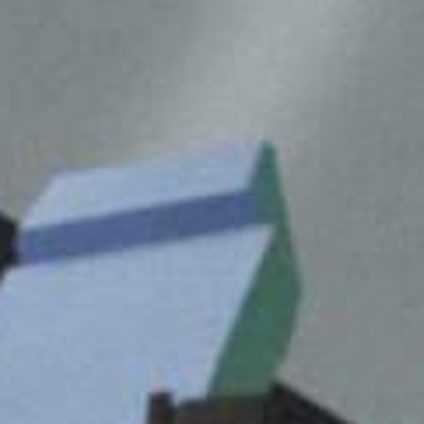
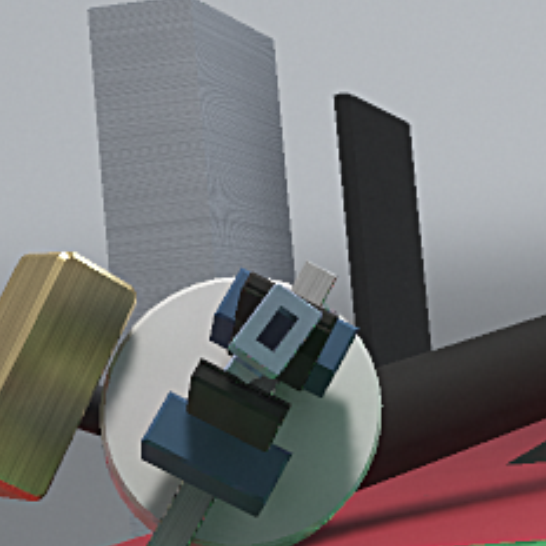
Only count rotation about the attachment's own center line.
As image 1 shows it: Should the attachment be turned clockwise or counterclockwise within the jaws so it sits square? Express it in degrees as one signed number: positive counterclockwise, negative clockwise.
-7
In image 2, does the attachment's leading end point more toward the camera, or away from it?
Toward
